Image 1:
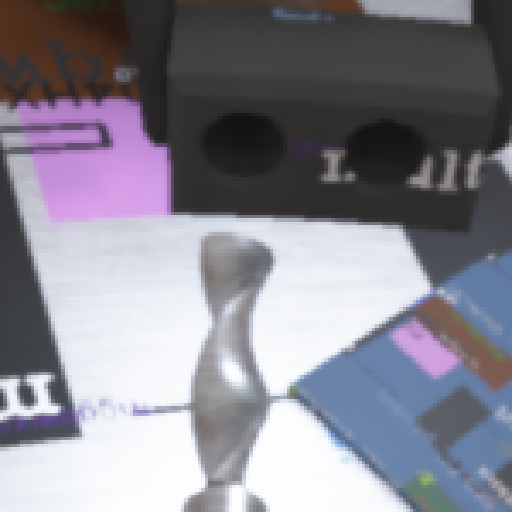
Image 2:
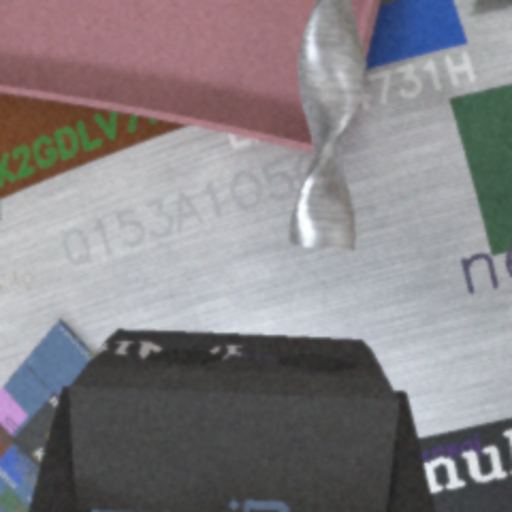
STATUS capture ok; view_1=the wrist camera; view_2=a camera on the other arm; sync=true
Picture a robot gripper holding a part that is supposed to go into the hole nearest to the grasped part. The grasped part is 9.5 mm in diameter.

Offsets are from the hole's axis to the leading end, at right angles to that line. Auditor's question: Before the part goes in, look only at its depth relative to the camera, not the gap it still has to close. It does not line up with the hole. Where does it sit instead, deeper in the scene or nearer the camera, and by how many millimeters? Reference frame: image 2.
Deeper in the scene, 3.9 mm

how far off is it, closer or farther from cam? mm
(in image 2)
farther, 3.9 mm
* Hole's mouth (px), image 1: [244, 150]
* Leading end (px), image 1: [238, 246]
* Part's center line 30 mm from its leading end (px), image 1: [229, 428]
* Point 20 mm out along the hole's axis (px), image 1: [239, 248]
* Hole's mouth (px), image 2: [316, 357]
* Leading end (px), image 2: [321, 246]
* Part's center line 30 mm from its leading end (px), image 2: [333, 36]
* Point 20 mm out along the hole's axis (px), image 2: [325, 215]
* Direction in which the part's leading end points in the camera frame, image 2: [-0.04, 0.94, 0.34]
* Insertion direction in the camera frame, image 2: [-0.04, 0.94, 0.34]
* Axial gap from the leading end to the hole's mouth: 15.3 mm
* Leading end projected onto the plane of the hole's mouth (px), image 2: [315, 349]
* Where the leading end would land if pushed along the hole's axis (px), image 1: [242, 173]
